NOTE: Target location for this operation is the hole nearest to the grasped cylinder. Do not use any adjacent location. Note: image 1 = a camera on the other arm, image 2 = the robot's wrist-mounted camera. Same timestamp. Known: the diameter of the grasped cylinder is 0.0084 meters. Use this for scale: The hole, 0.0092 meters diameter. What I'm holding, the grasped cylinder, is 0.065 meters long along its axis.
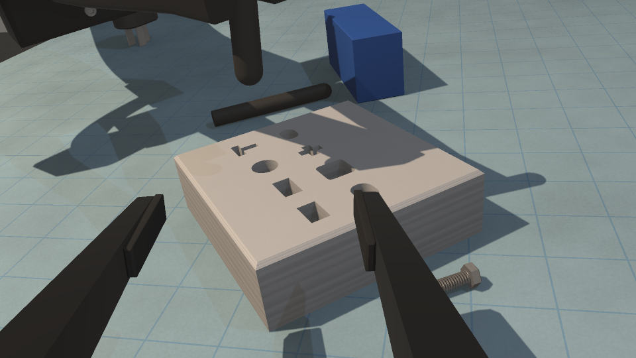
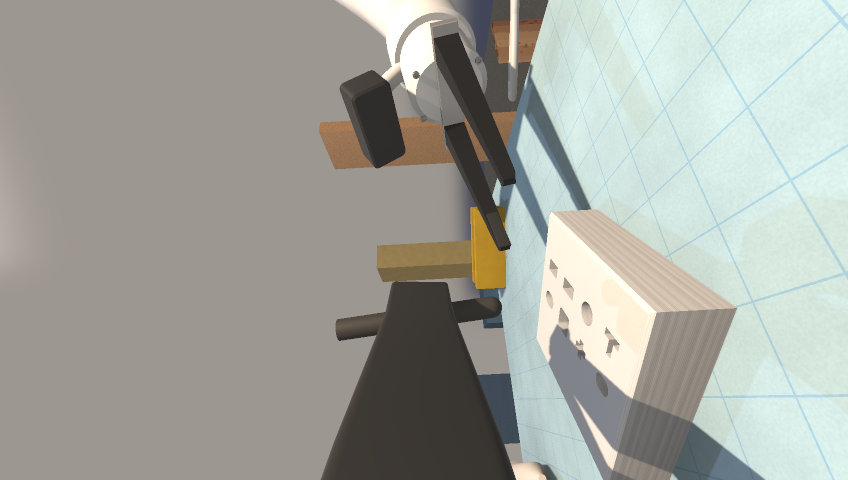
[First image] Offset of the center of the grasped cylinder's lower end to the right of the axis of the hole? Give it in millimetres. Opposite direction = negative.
0.2
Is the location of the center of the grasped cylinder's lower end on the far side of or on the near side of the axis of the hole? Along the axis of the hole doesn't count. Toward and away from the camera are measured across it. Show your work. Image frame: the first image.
The first image: tip at [250, 84], hole at [264, 166]
The second image: tip at [501, 305], hole at [586, 313]
Let g be the gap along the axis, d the offset away from the first image's camera, and s the offset to the right in the first image
s ≈ 0.2 mm
In the first image it looks 24.7 mm out along the axis: 0.89 g + 0.46 d = 24.7
In the second image it looks -4.9 mm across the axis (down is positive): 0.83 d + 0.55 s = -4.9
Solving: g = 30.9 mm, d = -6.0 mm
Final answer: near side
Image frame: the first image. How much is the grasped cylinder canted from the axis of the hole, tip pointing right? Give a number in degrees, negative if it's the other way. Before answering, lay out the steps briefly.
Tip at [250, 84]
20 mm back along its center line: [243, 15]
If it were straight, that would be at [237, 17]
The difference has a component of 6.2 px right
At about 3.57 px/mm, that's 6.2 / 3.57 = 1.7 mm
Its rear end leans asin(1.7 / 20) = 5° that way, so its tip points left
Final answer: -5
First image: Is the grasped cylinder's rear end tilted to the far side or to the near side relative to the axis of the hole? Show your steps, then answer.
If it were straight, the grasped cylinder would be seen about 71° from end-on
It's seen about 74° from end-on
Its rear end leans 74 - 71 = 3° to the far side, so its tip points to the near side
Final answer: far side
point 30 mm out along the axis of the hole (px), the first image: [248, 81]
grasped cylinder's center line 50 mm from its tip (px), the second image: [375, 324]
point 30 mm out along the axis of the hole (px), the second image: [507, 318]
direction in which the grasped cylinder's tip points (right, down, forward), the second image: [0.99, -0.15, -0.02]
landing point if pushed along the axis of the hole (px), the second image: [580, 301]
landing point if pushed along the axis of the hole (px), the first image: [267, 174]
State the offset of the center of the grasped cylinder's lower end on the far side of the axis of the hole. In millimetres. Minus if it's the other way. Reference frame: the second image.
3.6
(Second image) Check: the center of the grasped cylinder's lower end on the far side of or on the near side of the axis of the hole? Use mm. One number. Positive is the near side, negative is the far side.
-3.6
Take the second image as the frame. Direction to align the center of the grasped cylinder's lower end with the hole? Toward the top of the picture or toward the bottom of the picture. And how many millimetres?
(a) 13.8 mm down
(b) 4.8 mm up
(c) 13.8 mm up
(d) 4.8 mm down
d
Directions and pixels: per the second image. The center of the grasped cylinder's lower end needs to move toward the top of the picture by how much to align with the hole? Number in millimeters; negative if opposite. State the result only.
-4.8
